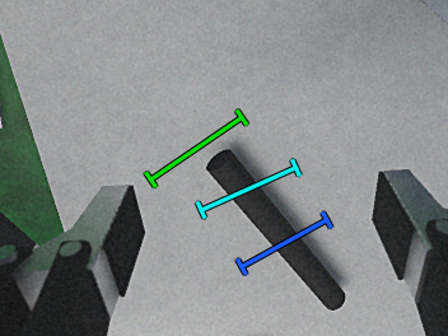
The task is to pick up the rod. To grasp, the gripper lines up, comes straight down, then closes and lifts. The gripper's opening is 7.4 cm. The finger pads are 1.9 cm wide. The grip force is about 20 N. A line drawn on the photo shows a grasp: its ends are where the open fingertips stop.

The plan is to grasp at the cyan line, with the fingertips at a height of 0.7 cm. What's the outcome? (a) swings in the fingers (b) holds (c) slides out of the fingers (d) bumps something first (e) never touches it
b
